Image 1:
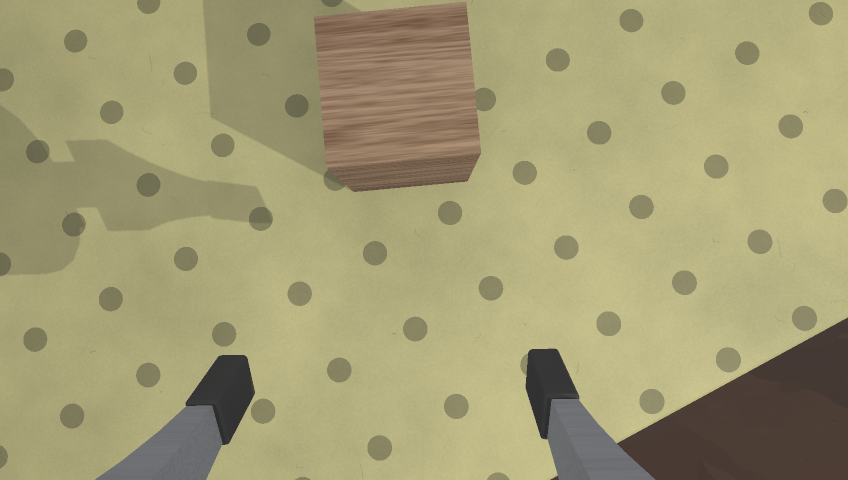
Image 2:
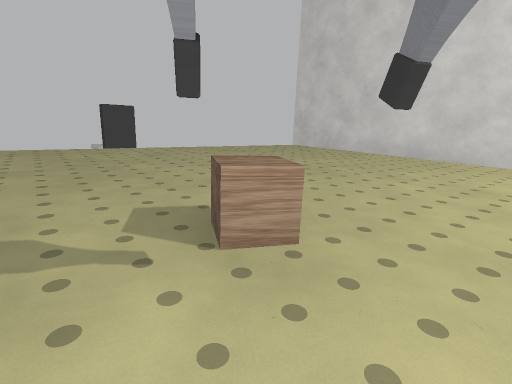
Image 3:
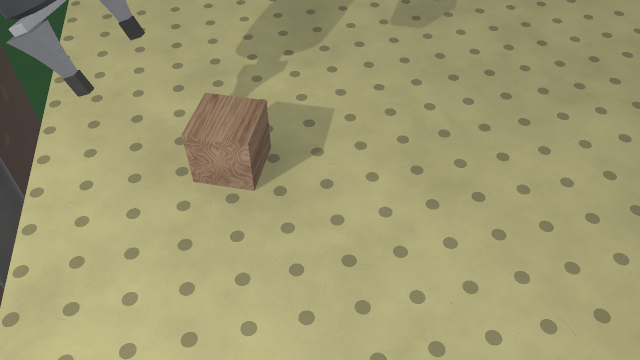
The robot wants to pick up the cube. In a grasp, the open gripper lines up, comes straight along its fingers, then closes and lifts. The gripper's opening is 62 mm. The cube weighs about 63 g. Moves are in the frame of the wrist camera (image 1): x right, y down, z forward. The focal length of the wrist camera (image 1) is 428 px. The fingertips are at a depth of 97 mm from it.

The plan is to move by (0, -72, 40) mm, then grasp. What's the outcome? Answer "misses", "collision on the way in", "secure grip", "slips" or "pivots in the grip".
secure grip

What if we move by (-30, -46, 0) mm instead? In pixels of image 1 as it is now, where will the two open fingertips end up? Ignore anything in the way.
(119, 170) and (392, 163)

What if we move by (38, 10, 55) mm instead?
(421, 354) and (597, 351)

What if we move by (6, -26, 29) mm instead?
(313, 255) and (524, 250)

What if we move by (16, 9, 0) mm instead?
(320, 412) and (595, 407)

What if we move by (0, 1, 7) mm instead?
(264, 367) and (519, 362)

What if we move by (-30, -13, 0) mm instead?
(119, 316) and (392, 310)

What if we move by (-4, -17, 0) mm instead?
(236, 300) and (510, 295)

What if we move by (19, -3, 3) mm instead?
(338, 355) and (604, 350)
